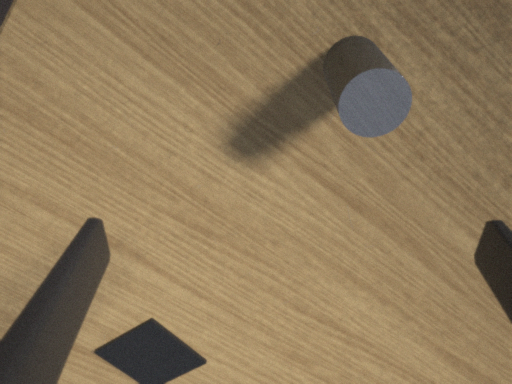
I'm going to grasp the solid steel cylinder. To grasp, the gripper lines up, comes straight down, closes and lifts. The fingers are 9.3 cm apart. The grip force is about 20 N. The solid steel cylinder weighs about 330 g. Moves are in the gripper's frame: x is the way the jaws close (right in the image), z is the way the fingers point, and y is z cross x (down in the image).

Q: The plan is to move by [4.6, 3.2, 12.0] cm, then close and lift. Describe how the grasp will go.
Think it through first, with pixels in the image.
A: Open fingertips: [274, 139] and [453, 140]
Their height above the table: 2.8 cm
Way in: clear.
Between the pads: nothing. They close 0.7 cm to the side of it.
Answer: The fingers miss it, and close on air.

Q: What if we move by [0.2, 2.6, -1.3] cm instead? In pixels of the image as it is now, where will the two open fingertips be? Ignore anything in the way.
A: [119, 348] and [482, 351]

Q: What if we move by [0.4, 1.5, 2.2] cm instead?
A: [151, 229] and [449, 231]

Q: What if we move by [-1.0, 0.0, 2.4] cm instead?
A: [98, 187] and [412, 189]

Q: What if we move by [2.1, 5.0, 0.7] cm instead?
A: [205, 342] and [491, 344]
